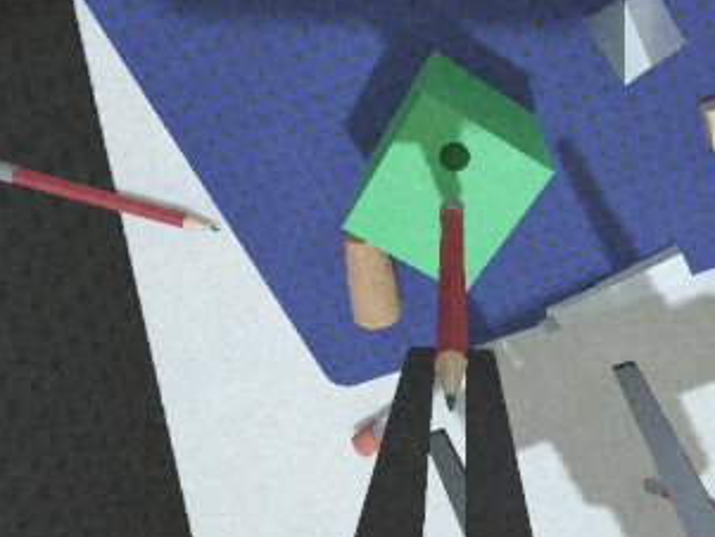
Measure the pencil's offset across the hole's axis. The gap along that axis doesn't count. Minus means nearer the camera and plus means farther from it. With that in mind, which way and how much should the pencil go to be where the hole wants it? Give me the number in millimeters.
-15 mm
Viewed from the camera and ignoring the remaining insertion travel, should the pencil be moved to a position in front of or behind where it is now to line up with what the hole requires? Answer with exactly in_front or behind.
in_front
